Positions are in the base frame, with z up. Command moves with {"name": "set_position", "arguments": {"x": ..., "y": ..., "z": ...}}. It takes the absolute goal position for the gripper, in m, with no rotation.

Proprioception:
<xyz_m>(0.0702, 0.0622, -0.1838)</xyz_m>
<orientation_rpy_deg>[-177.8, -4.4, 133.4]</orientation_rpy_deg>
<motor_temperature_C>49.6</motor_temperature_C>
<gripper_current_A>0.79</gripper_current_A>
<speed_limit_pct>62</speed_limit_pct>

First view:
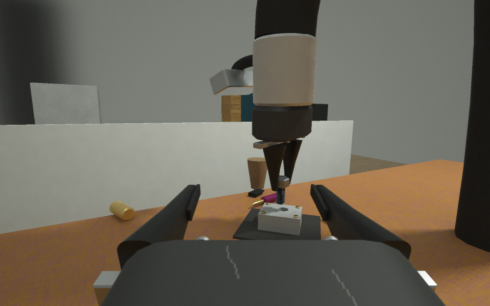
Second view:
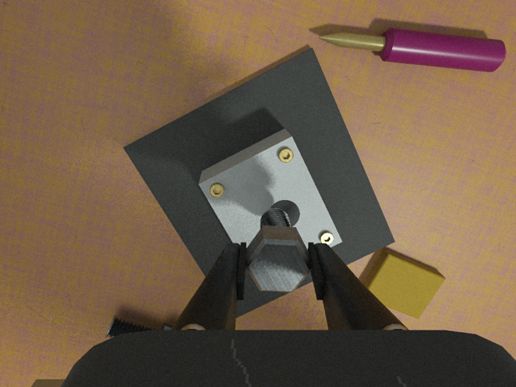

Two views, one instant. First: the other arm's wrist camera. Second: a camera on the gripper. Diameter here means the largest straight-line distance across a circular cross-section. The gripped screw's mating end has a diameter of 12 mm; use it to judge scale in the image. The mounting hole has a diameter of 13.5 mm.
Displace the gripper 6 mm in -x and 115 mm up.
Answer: {"name": "set_position", "arguments": {"x": 0.0642, "y": 0.0622, "z": -0.0688}}
